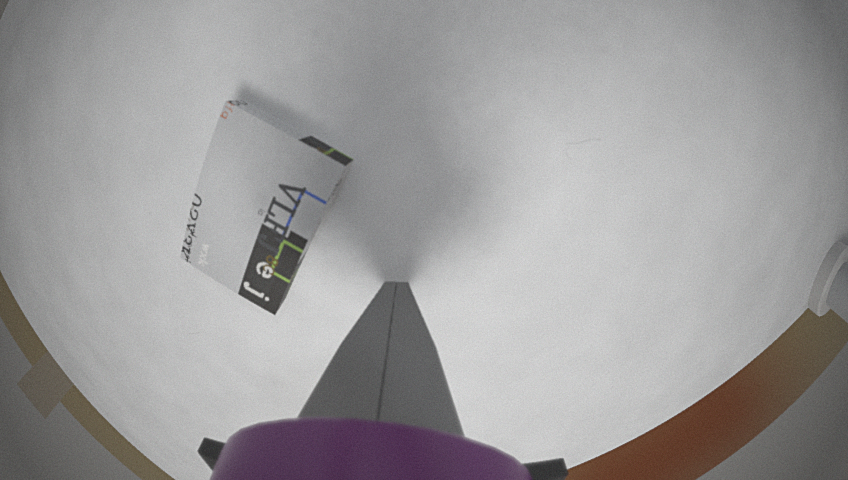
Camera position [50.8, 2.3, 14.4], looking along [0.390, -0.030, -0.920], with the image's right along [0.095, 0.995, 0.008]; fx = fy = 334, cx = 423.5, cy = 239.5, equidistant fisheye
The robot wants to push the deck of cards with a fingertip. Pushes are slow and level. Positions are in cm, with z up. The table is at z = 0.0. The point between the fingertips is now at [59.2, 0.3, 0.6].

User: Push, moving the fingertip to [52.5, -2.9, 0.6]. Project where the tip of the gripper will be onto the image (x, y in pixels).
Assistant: [305, 161]

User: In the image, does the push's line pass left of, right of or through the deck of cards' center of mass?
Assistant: Right of it

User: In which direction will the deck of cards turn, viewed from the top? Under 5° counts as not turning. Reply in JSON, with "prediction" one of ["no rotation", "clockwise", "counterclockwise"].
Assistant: {"prediction": "counterclockwise"}
